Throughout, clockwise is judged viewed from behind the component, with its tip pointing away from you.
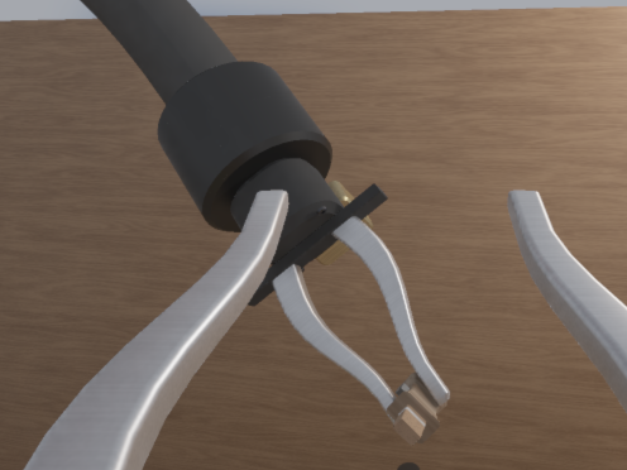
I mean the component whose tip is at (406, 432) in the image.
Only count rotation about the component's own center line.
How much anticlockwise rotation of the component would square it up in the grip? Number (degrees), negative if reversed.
8
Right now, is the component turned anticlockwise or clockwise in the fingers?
clockwise
